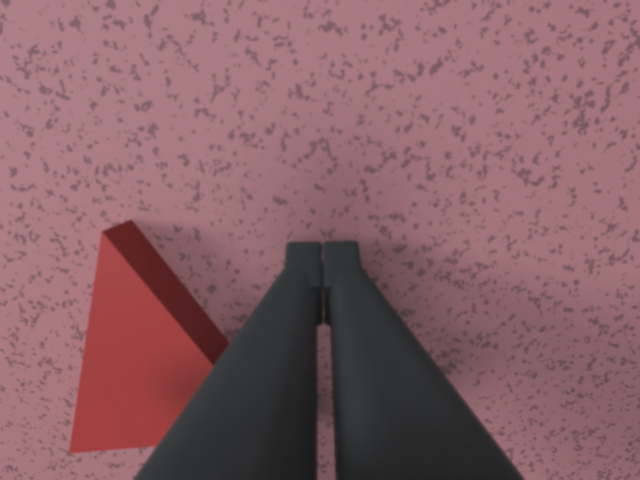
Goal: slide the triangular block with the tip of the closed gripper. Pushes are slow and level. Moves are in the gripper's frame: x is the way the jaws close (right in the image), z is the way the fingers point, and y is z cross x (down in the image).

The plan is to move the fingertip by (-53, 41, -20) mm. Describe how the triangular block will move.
It slides, and turns clockwise by about 40° (seen from above).

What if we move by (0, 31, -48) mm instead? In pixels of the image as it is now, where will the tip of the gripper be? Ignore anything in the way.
(326, 471)
